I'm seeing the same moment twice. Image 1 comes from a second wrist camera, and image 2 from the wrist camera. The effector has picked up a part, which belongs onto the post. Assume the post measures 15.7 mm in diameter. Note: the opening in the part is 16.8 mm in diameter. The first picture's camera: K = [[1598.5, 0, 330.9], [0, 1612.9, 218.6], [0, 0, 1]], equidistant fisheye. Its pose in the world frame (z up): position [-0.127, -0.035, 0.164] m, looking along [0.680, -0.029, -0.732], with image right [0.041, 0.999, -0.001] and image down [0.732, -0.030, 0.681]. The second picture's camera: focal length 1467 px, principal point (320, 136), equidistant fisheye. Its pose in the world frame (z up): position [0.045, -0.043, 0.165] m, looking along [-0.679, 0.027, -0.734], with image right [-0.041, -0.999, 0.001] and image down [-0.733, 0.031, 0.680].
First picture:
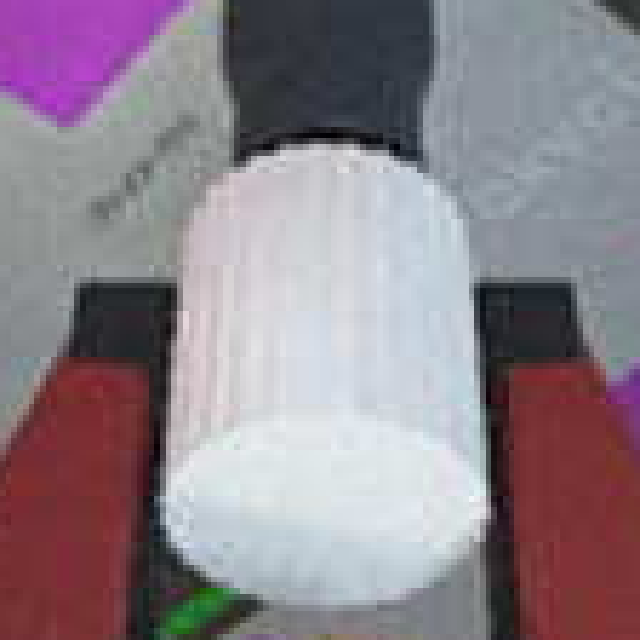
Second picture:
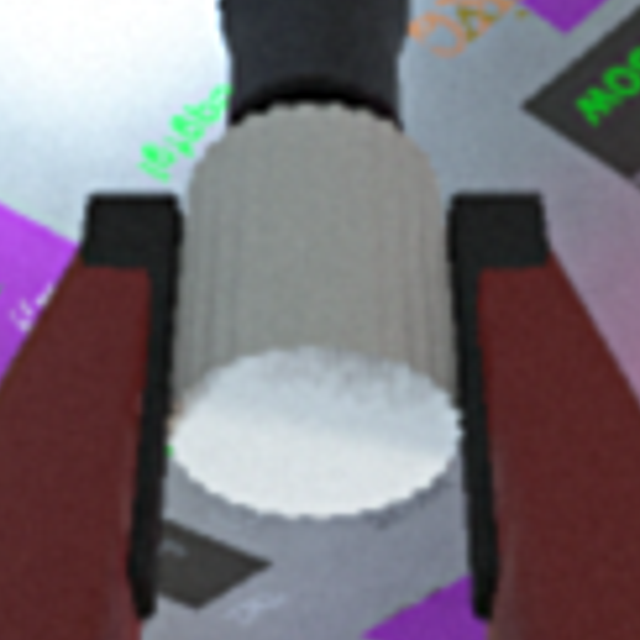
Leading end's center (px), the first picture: (326, 252)
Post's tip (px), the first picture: (327, 200)
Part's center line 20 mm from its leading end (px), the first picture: (325, 462)
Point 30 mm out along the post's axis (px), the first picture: (326, 511)
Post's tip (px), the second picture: (313, 144)
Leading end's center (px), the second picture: (314, 199)
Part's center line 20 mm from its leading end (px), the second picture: (314, 388)
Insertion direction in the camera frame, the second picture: [0.00, -0.68, 0.73]
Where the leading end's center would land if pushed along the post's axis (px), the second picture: (314, 148)
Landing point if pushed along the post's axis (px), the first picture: (327, 195)
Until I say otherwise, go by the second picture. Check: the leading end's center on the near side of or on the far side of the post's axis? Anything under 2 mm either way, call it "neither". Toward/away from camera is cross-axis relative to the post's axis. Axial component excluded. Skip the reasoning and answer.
neither
